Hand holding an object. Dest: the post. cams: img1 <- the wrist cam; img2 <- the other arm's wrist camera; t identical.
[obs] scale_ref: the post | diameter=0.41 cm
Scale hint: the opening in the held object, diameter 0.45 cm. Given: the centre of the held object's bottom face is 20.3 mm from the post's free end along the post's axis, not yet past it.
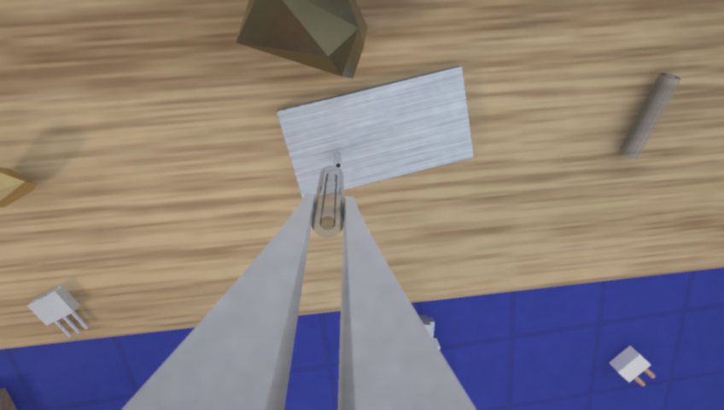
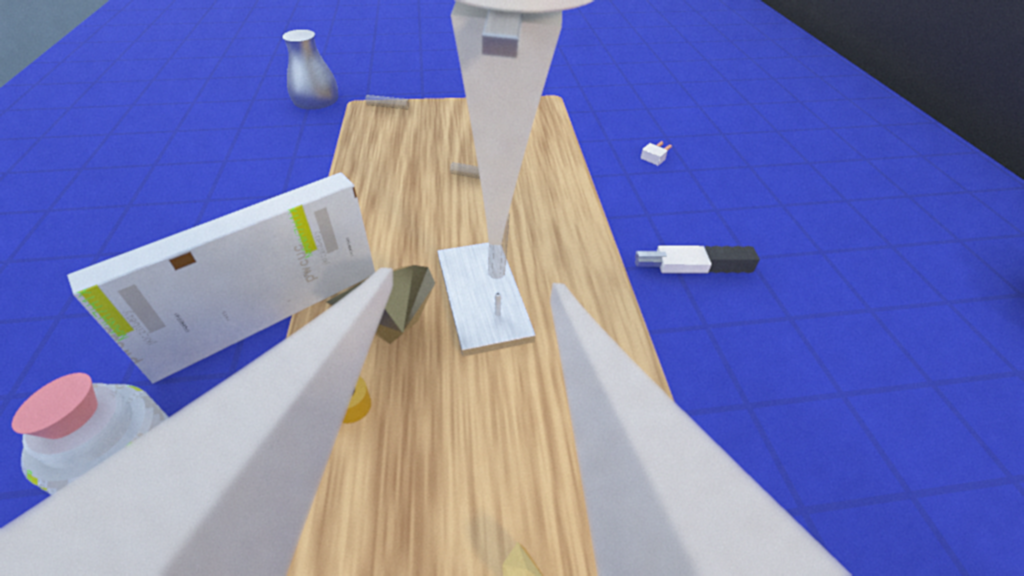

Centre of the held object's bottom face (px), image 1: (331, 177)
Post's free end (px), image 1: (338, 165)
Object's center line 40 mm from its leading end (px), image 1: (327, 221)
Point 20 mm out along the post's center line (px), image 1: (340, 179)
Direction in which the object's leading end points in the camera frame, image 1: [-0.04, -0.38, 0.92]
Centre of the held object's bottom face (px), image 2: (496, 272)
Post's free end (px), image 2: (497, 293)
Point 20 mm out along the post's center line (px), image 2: (498, 268)
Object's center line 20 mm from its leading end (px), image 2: (497, 246)
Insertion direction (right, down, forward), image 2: [-0.02, 0.69, 0.72]
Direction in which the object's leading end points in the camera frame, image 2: [-0.06, 0.64, 0.76]
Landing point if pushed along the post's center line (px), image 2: (496, 298)
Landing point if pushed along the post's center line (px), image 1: (329, 163)

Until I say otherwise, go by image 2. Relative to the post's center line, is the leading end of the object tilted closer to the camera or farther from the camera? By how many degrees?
Farther, 4°

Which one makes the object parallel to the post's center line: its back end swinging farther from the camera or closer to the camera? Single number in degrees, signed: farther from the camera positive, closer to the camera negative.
4

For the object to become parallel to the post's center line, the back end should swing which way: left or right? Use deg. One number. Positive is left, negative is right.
2

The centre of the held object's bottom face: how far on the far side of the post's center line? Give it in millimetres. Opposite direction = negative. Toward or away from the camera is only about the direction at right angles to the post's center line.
-4

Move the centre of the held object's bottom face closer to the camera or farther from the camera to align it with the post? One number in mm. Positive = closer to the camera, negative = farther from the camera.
-4

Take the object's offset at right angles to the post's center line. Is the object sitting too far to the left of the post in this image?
Yes
